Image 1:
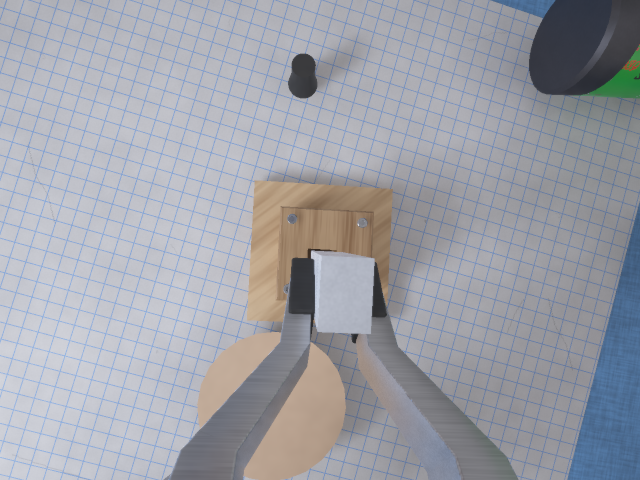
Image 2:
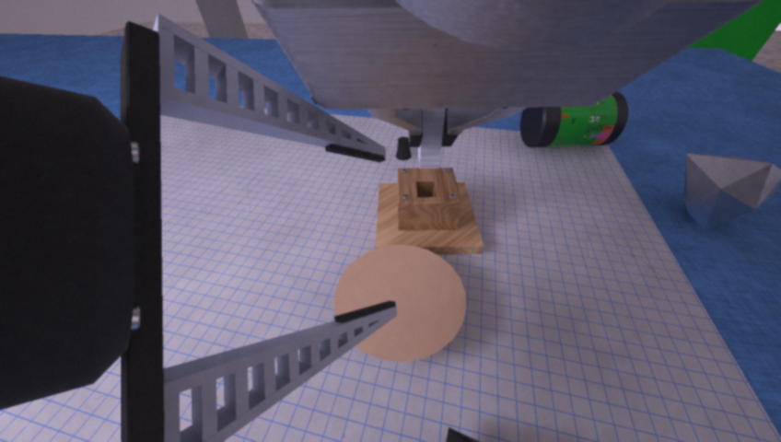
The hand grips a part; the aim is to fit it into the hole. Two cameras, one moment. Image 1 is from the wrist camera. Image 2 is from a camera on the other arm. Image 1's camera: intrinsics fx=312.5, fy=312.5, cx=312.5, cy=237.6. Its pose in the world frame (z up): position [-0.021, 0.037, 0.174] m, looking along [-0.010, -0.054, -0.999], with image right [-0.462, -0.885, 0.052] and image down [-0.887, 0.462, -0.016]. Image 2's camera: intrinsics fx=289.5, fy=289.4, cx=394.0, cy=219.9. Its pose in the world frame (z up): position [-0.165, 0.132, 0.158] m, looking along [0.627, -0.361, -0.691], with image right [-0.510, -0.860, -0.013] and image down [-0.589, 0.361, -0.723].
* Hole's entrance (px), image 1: [321, 269]
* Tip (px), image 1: [326, 273]
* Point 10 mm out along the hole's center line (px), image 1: [323, 271]
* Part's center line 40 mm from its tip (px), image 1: [341, 289]
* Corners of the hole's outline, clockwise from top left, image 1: [307, 248], [336, 250], [334, 290], [305, 289]
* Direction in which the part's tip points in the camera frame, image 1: [-0.05, 0.02, 1.00]
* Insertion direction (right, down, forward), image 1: [-0.05, 0.02, 1.00]
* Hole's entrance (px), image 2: [426, 189]
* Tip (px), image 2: [428, 161]
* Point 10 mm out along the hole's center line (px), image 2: [426, 177]
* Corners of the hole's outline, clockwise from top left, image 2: [415, 181], [434, 181], [436, 197], [417, 197]
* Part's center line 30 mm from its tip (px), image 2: [431, 115]
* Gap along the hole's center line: 22.5 mm
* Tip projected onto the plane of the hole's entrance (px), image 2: [425, 188]
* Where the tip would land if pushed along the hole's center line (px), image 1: [321, 269]
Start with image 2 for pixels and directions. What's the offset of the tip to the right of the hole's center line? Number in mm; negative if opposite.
0.0
